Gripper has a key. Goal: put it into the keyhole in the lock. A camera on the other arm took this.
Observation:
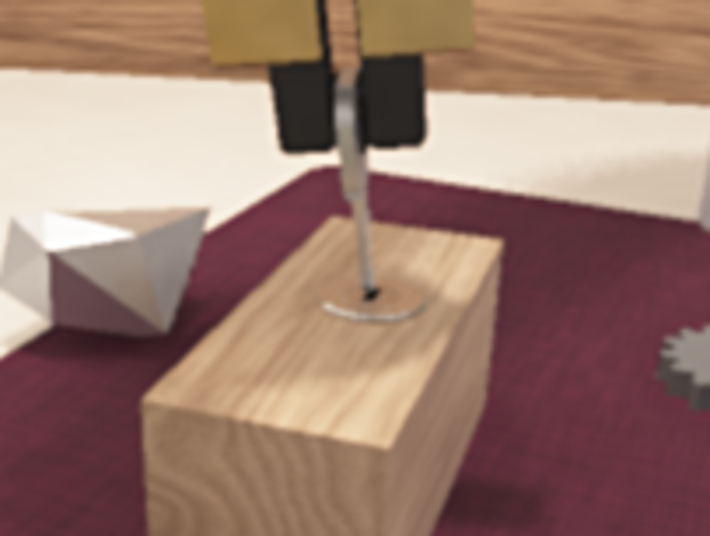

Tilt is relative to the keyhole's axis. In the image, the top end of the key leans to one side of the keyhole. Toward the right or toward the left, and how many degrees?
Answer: Toward the left, 8°
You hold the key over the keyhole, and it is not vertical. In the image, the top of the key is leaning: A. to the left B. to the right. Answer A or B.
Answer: A
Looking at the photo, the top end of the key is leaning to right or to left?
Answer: left
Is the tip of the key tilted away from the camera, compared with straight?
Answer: Yes
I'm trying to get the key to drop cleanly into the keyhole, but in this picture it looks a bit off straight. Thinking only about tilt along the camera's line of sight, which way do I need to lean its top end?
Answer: Away from the camera
